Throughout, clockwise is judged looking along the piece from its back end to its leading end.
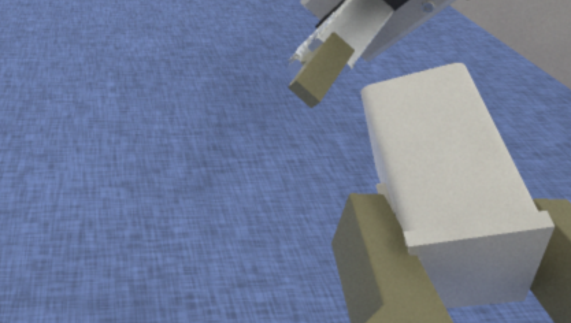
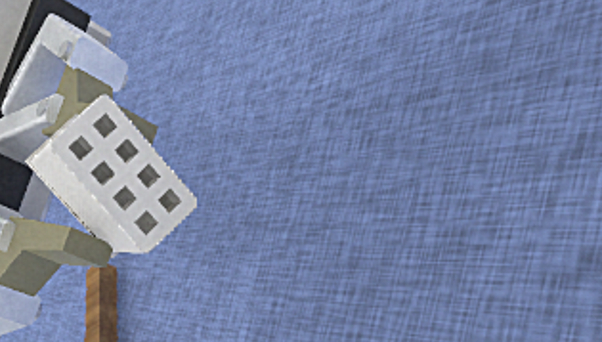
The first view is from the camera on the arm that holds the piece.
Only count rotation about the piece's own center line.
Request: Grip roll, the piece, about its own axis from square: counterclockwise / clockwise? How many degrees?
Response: 27° counterclockwise

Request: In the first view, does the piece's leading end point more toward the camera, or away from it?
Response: away
